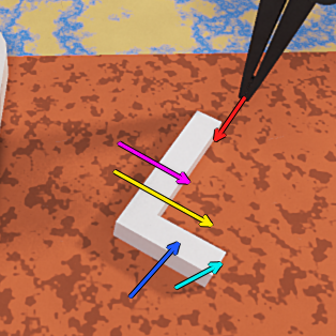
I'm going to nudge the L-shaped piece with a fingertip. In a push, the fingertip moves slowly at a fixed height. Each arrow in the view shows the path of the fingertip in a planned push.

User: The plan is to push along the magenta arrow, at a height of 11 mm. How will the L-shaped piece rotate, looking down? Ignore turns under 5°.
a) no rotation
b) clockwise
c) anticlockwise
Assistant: b
